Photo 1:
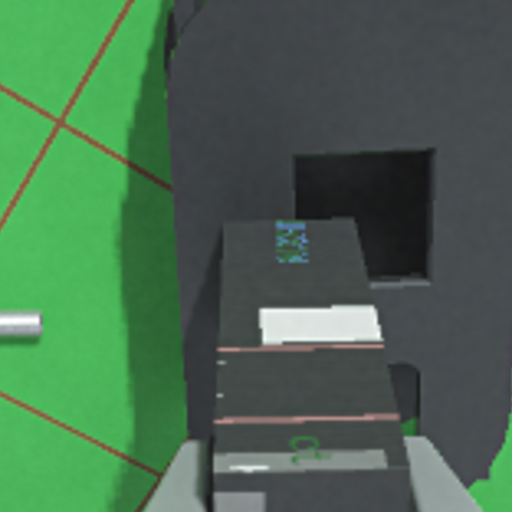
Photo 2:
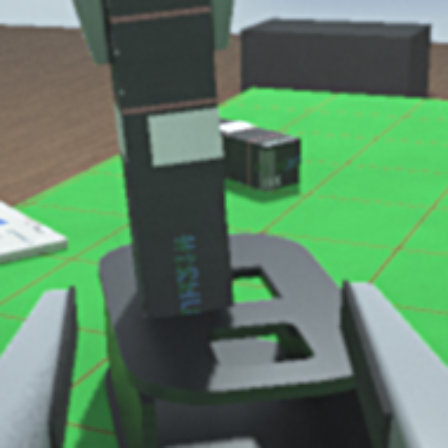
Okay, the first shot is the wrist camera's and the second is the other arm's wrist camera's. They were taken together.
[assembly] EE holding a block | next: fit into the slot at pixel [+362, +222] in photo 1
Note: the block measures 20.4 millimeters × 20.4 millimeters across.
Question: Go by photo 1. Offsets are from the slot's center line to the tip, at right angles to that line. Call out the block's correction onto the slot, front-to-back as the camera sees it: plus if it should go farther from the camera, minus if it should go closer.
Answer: -4.6 mm

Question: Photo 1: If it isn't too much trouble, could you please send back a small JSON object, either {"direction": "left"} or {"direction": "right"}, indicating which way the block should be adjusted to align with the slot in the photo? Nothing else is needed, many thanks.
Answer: {"direction": "right"}

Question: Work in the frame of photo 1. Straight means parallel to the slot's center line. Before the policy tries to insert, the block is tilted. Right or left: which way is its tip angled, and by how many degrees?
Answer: Right, 4 degrees

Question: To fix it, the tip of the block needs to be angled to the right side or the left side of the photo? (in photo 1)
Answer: It needs to be angled to the left side.

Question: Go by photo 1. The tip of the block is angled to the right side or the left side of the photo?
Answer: It is angled to the right side.
